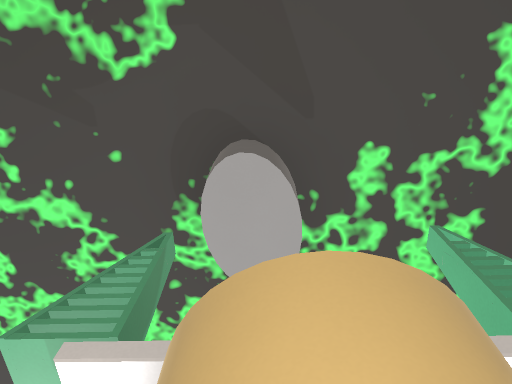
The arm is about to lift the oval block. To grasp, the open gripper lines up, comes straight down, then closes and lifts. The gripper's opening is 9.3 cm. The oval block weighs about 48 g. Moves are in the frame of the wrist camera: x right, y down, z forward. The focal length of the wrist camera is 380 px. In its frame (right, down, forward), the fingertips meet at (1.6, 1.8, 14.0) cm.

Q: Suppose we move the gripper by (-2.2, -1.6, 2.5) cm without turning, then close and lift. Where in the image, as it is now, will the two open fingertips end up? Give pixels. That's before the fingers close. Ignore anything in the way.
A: (137, 199) and (350, 193)

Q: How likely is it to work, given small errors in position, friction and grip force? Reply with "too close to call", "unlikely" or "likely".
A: unlikely

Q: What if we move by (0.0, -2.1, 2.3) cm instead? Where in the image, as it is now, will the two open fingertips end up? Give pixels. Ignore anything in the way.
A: (185, 188) and (403, 181)

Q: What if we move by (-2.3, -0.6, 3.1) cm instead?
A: (137, 221) and (344, 215)

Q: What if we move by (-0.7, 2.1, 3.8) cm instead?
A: (175, 275) and (374, 271)
